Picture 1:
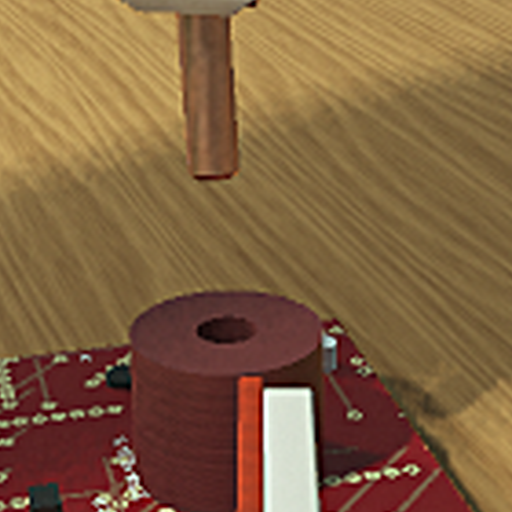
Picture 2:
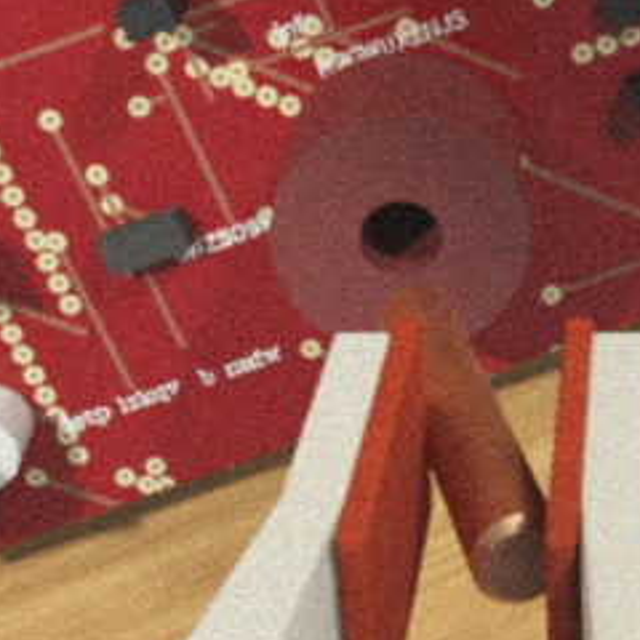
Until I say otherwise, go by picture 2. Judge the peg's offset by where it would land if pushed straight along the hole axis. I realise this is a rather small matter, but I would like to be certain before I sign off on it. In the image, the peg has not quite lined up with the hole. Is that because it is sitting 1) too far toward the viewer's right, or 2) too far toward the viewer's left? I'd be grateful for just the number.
1
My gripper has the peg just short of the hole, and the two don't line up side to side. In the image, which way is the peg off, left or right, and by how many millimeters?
Right, 1.2 mm
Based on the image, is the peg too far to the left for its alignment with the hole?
No
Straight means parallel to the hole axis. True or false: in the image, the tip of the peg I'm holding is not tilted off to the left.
False
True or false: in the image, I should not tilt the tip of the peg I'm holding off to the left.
True
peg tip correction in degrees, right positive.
9
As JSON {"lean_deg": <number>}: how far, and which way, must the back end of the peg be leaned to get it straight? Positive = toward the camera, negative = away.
{"lean_deg": -5}
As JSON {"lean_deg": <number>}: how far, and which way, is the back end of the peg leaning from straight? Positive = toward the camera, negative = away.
{"lean_deg": 5}
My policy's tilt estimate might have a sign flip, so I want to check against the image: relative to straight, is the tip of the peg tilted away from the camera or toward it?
The tip is tilted away from the camera.
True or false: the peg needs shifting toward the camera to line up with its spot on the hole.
False
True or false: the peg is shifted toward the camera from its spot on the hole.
True
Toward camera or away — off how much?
1.1 mm toward the camera.
